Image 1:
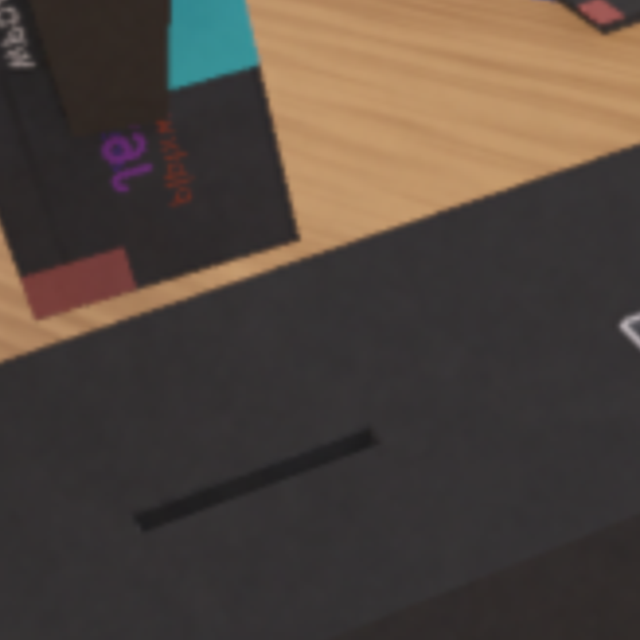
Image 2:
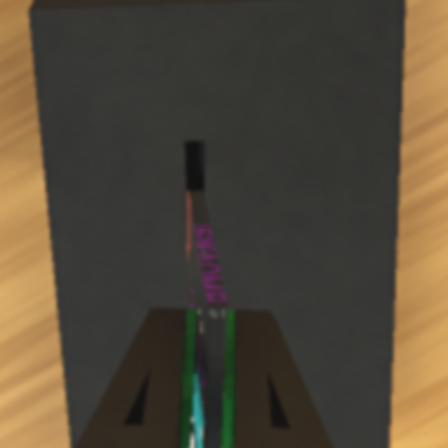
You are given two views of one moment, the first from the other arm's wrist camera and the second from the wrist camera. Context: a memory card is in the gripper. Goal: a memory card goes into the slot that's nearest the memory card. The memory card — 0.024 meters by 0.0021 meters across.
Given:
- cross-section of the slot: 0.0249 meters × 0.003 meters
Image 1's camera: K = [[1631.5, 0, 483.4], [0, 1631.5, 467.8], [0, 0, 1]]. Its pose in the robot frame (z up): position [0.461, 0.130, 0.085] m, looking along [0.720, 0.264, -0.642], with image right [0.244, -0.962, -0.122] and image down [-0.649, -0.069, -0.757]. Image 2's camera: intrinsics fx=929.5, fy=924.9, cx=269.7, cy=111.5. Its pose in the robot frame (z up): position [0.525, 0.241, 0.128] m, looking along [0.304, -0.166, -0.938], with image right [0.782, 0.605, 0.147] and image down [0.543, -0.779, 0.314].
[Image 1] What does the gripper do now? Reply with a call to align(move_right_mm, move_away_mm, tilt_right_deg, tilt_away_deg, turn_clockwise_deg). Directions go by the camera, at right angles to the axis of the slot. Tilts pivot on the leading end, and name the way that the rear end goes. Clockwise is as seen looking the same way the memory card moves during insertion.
align(2.8, 2.6, 0, 0, -3)
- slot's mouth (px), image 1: [257, 477]
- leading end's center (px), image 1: [168, 276]
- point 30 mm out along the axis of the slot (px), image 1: [185, 219]
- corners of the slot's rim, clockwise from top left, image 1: [133, 512], [367, 425], [378, 442], [141, 530]
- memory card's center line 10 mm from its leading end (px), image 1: [138, 176]
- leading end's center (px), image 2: [194, 267]
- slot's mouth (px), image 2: [196, 210]
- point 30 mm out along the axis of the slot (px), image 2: [212, 297]
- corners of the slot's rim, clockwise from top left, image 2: [184, 142], [203, 141], [208, 274], [190, 275]
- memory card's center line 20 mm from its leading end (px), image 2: [205, 344]
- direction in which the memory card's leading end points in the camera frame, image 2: [-0.15, -0.31, 0.94]
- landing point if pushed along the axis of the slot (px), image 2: [183, 194]
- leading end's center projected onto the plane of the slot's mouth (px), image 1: [234, 500]
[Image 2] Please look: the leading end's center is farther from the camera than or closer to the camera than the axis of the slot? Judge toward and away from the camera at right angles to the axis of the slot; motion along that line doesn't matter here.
closer
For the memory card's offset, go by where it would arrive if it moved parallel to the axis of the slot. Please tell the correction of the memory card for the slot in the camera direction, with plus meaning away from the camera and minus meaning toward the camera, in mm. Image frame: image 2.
+3 mm
